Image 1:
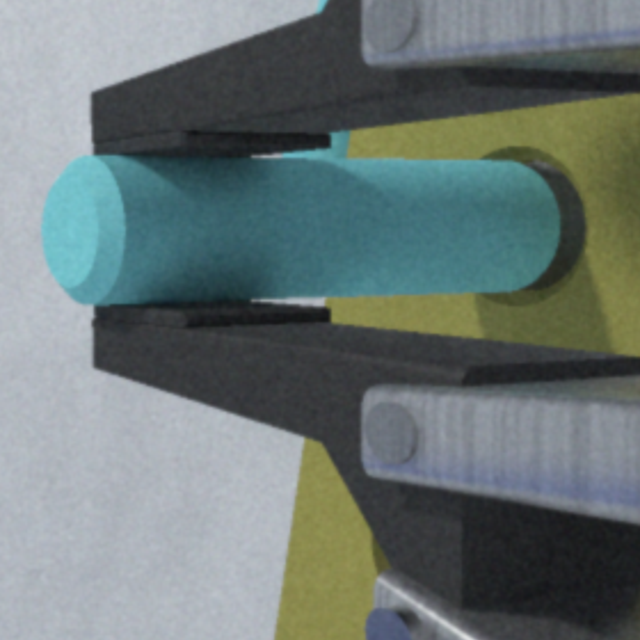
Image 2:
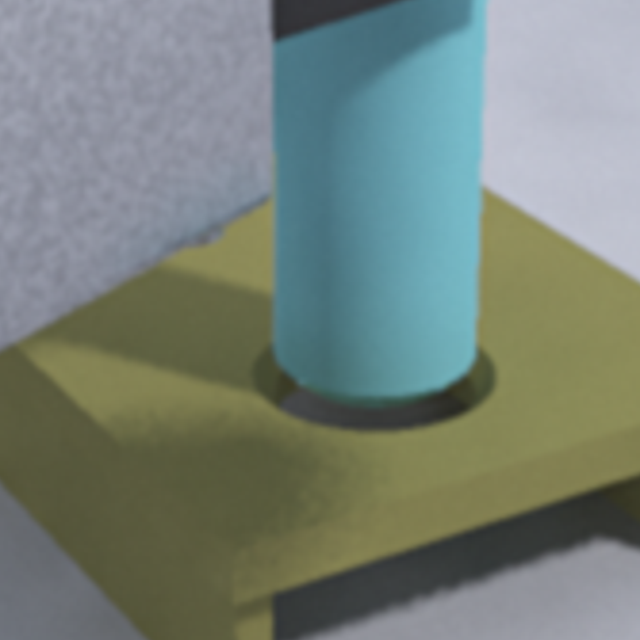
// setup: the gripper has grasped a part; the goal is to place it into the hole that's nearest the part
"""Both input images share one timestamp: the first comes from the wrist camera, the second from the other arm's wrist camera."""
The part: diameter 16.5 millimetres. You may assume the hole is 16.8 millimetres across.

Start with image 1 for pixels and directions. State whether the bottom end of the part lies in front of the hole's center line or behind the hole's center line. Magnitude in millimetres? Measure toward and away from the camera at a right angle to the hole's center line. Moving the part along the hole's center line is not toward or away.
0.0 mm
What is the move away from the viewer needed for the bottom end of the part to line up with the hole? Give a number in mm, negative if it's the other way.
0.0
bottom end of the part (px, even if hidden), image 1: (511, 226)
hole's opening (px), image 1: (512, 226)
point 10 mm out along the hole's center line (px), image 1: (450, 226)
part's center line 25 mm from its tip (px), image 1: (350, 227)
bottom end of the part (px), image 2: (374, 370)
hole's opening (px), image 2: (374, 372)
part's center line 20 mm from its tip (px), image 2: (378, 148)
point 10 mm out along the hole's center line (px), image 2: (376, 264)
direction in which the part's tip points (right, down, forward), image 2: [-0.04, 0.90, 0.44]
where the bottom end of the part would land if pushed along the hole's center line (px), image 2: (374, 372)
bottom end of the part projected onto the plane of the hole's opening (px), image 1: (512, 226)
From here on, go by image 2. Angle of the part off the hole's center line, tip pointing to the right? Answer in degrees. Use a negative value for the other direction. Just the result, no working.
0
